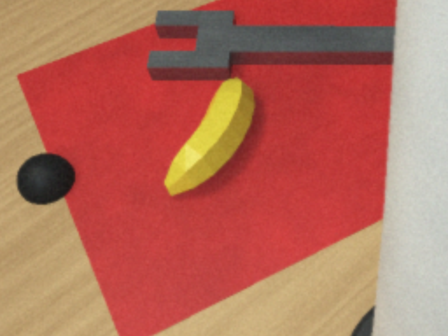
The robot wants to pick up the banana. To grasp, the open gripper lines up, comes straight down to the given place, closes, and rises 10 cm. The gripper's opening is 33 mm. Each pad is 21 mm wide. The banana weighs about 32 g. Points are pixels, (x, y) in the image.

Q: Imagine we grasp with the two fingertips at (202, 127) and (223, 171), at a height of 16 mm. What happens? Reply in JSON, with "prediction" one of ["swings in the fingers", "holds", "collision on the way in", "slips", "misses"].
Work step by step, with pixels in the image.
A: Way in: a finger hits the banana at (207, 116).
Answer: {"prediction": "collision on the way in"}
